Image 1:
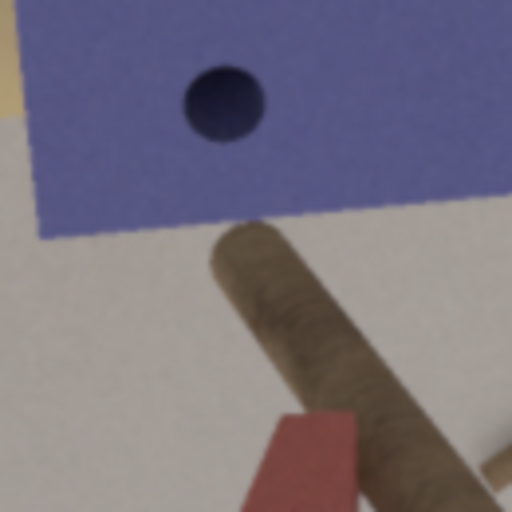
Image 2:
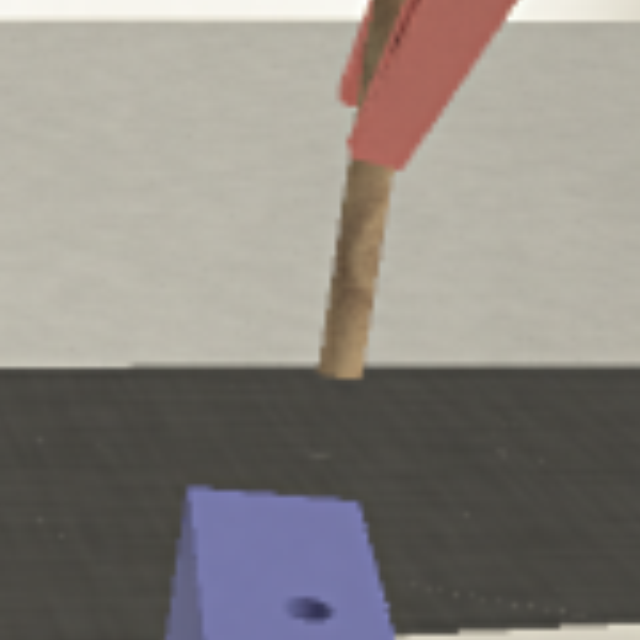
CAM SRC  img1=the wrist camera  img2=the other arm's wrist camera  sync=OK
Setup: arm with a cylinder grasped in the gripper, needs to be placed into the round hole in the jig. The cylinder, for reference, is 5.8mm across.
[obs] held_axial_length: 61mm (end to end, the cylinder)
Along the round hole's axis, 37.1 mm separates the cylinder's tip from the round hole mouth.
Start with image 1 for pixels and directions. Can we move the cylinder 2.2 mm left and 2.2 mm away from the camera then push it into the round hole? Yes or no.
No. That move goes the wrong way. Tilt the cylinder's back end 8° left and 3° towards the camera, pivoting on its tip. Shift the cylinder 2.2 mm right and 2.2 mm away from the camera. Then slide it straight in.
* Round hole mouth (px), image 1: (224, 104)
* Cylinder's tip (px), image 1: (249, 258)
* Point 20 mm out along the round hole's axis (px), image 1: (256, 187)
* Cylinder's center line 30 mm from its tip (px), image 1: (395, 454)
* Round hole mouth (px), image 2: (307, 609)
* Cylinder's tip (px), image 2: (339, 373)
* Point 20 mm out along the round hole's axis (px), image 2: (329, 482)
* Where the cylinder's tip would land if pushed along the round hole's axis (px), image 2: (298, 617)
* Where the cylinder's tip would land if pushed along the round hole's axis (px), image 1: (192, 90)
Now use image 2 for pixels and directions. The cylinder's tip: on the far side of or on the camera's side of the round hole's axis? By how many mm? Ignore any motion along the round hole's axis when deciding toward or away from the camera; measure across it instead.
Camera's side, 2.9 mm
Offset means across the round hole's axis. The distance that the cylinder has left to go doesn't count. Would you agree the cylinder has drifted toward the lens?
Yes
